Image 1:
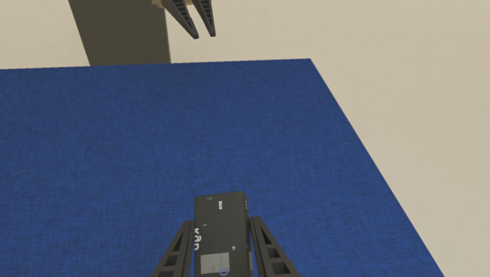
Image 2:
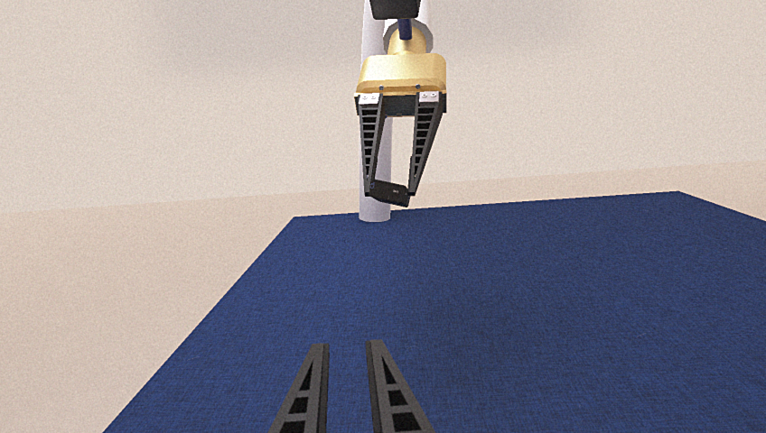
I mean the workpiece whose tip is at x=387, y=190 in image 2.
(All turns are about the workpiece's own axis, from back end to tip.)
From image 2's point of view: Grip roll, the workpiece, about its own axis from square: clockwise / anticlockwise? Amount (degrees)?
12° clockwise
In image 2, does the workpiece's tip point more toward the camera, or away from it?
Toward
